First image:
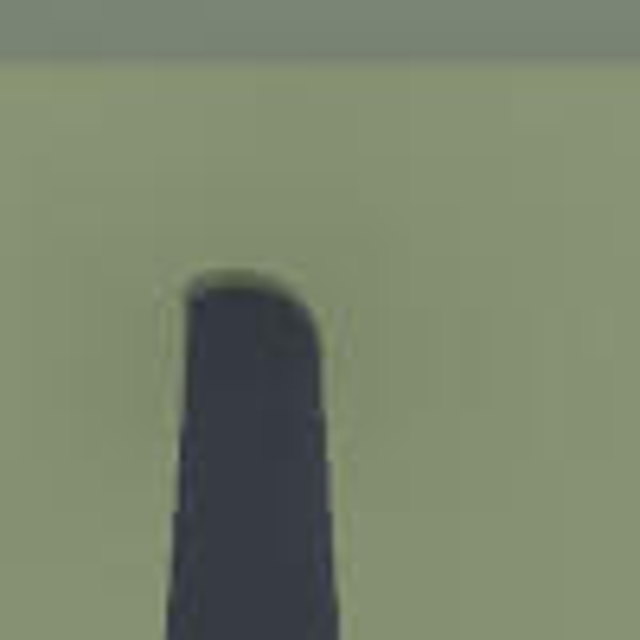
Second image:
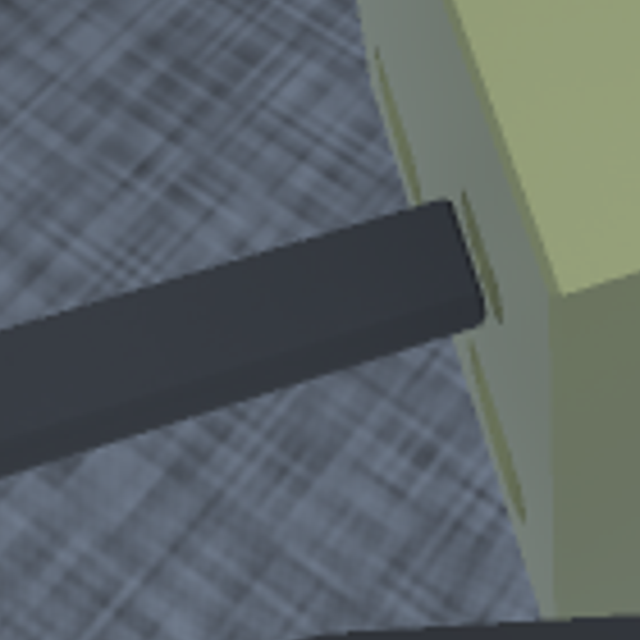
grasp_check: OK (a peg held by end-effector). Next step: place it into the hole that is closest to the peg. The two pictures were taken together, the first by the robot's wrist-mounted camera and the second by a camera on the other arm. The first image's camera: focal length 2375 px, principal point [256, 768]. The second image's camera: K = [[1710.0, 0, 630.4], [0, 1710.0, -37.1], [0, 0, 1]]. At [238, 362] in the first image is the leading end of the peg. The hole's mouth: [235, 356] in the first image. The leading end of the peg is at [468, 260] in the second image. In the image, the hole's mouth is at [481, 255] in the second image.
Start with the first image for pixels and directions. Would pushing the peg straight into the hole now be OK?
Yes. It's lined up and straight, so slide it straight in.
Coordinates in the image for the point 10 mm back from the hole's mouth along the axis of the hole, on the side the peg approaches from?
[234, 401]
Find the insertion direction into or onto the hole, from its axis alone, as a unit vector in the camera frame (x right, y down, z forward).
[0.00, -0.49, 0.87]
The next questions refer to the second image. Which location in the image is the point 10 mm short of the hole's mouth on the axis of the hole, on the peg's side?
[382, 285]
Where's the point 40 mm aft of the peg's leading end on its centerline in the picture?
[51, 388]
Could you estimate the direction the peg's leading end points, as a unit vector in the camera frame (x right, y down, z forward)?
[0.94, -0.26, 0.23]
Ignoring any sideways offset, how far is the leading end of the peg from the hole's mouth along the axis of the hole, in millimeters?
1 mm
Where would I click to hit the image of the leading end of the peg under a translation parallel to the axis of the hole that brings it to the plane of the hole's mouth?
[481, 255]
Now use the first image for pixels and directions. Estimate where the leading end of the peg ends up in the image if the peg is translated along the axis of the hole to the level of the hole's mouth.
[238, 356]
